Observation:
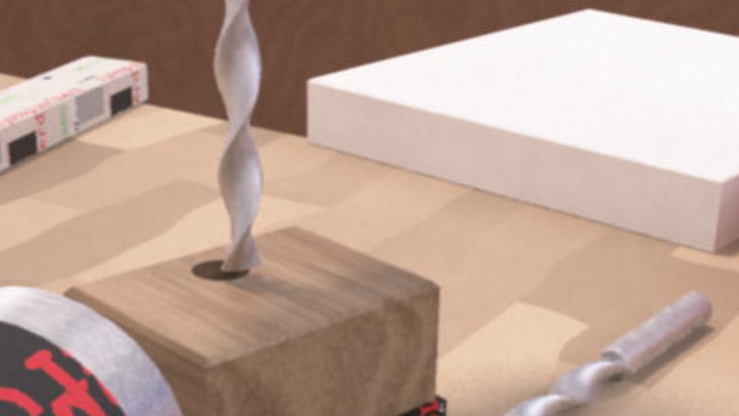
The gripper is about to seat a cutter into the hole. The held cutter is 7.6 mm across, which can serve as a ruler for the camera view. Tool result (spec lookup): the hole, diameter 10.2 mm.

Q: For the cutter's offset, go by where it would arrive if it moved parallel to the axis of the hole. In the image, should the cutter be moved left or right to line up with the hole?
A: Left
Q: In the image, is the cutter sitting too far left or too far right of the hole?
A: Right
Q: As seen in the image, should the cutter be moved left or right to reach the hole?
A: Left
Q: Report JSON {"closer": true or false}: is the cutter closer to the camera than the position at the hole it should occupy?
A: {"closer": true}
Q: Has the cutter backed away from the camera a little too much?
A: No
